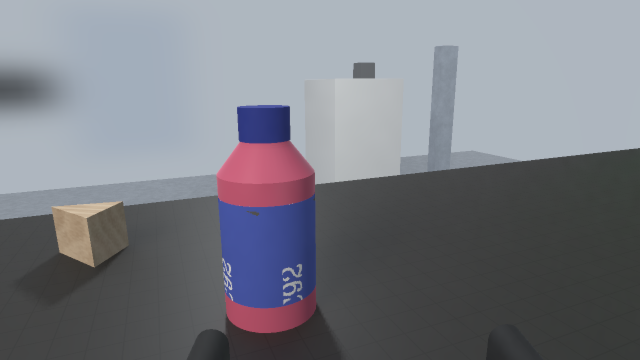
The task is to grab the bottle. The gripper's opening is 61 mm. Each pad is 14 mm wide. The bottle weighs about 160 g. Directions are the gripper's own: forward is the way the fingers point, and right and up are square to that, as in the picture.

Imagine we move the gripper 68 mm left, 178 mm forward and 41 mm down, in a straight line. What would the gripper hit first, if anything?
The bottle
